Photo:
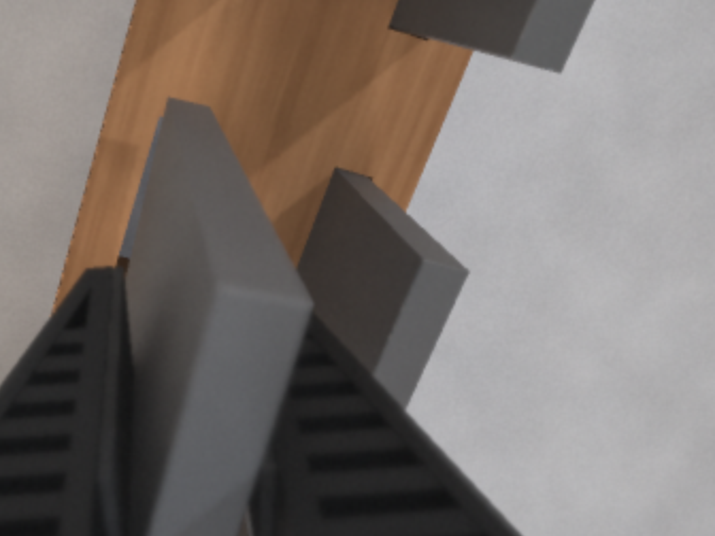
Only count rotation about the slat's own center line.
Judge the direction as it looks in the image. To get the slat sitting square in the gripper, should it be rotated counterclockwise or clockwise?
Counterclockwise

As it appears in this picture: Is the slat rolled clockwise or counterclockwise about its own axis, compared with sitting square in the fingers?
Clockwise

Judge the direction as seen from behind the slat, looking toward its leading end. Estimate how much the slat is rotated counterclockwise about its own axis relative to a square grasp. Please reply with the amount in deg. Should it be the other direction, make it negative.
-16

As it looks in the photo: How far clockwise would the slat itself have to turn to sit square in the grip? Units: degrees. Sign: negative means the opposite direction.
-16
